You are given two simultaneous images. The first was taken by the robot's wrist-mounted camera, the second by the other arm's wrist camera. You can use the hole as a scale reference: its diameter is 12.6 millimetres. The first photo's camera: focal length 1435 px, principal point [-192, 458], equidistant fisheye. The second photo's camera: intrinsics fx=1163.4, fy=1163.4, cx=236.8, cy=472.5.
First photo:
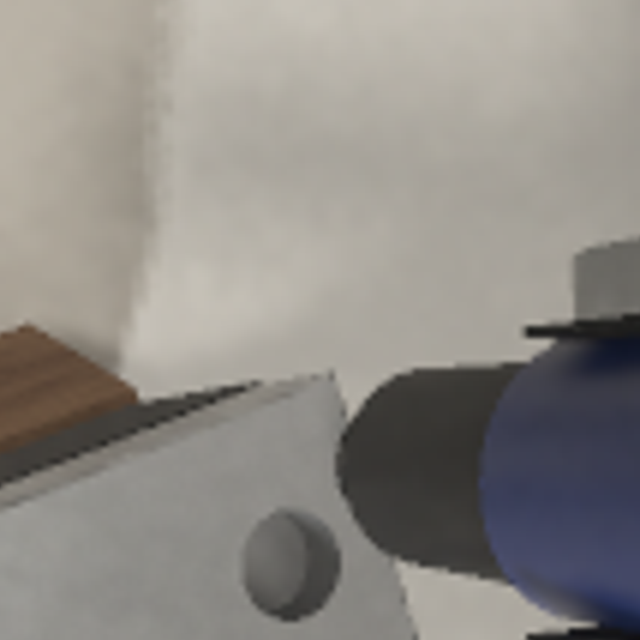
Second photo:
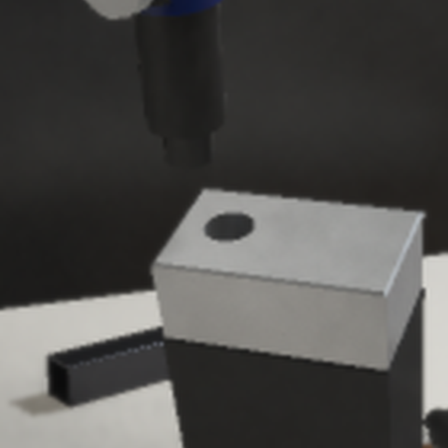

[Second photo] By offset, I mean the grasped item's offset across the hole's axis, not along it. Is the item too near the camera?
Yes
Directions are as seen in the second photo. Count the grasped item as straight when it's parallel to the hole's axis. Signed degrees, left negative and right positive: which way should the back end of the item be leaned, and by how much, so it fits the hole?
-3°
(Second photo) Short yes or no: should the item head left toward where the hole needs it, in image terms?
No
